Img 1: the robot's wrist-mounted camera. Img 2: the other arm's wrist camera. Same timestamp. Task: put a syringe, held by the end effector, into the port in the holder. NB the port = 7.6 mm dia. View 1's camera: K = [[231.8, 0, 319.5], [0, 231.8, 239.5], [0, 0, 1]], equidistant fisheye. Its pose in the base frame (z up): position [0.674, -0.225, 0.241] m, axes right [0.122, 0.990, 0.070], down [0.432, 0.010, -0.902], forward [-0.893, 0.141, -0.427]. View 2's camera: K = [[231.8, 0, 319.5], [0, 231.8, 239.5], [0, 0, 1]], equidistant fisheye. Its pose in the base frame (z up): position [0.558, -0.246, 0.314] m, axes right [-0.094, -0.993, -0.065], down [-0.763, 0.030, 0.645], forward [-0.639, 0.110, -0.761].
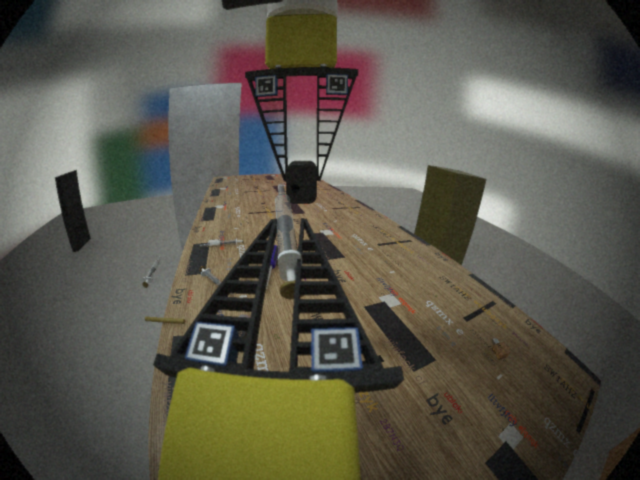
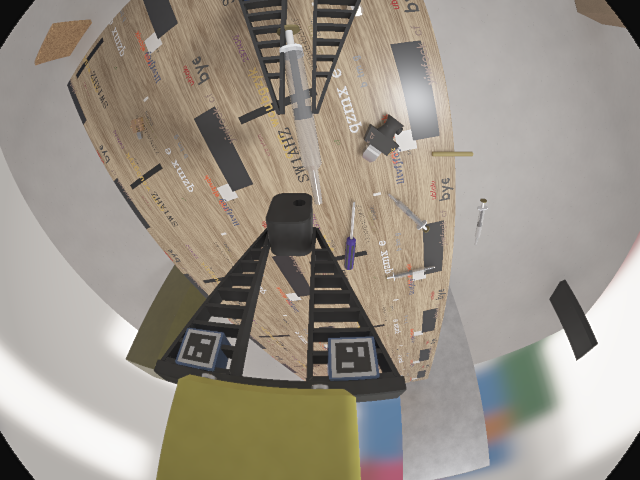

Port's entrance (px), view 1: (295, 188)
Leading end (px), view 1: (281, 186)
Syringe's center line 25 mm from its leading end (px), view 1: (282, 201)
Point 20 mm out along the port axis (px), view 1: (293, 195)
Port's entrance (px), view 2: (299, 202)
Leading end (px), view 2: (318, 203)
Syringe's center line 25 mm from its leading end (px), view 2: (311, 160)
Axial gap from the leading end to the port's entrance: 1 mm
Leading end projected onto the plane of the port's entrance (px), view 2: (318, 205)
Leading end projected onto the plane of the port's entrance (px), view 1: (281, 185)
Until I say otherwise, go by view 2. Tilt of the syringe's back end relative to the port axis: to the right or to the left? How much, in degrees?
Left, 8°
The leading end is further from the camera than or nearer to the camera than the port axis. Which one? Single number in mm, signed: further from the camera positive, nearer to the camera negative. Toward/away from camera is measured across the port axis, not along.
-3
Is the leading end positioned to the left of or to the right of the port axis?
Right
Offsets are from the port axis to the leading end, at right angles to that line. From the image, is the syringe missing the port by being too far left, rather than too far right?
No
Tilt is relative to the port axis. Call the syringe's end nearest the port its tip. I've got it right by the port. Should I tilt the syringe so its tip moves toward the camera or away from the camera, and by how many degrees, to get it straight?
Tip away from the camera, 15°
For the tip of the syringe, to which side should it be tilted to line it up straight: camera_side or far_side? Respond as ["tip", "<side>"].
["tip", "far_side"]
